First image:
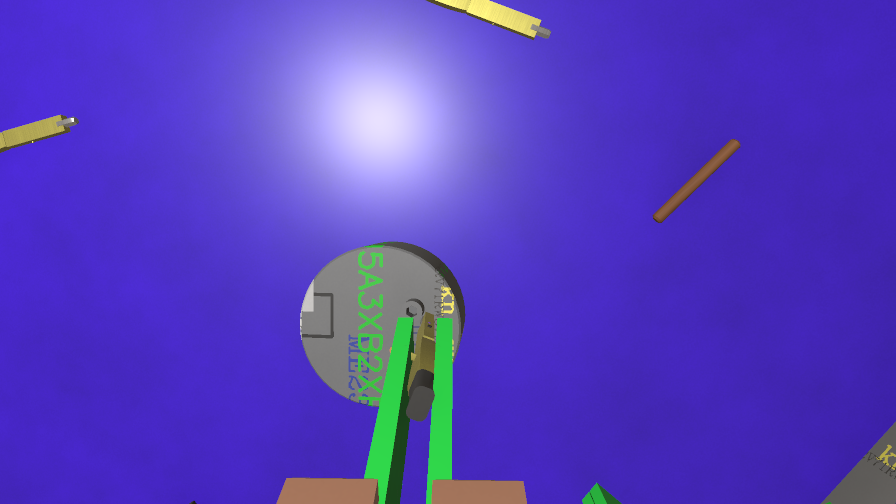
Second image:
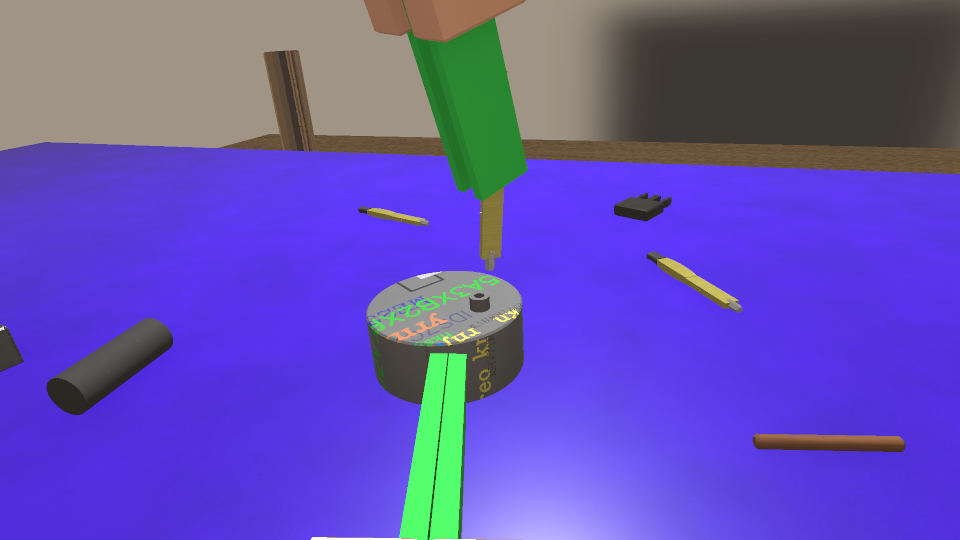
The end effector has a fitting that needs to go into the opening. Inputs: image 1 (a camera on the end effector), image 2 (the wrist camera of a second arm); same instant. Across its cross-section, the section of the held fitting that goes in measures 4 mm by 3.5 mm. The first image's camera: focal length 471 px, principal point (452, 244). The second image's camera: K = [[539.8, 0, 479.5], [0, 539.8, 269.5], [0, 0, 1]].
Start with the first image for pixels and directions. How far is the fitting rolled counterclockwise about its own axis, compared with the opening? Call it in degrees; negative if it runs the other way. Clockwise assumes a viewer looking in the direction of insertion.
-21
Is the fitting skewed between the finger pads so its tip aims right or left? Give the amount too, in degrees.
Left, 2 degrees
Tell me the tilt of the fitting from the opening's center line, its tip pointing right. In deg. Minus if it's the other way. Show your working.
Tip at (426, 319)
50 mm back along its center line: (423, 365)
If it were straight, that would be at (397, 364)
The difference has a component of 25.3 px right
At about 3.96 px/mm, that's 25.3 / 3.96 = 6.4 mm
Its rear end leans asin(6.4 / 50) = 7° that way, so its tip points left
So: -7
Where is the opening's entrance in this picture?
(411, 311)
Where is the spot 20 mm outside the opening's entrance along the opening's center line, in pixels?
(401, 323)
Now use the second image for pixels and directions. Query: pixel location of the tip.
(489, 269)
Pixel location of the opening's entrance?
(479, 295)
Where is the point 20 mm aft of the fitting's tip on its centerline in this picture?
(491, 222)
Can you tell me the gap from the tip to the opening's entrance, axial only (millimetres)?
14.2 mm
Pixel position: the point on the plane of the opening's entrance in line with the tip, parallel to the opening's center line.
(491, 301)
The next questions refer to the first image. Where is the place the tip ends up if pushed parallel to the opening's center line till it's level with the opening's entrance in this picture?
(431, 311)
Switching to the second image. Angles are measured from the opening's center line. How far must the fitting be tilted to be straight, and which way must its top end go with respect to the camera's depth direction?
6 degrees, top end away from the camera
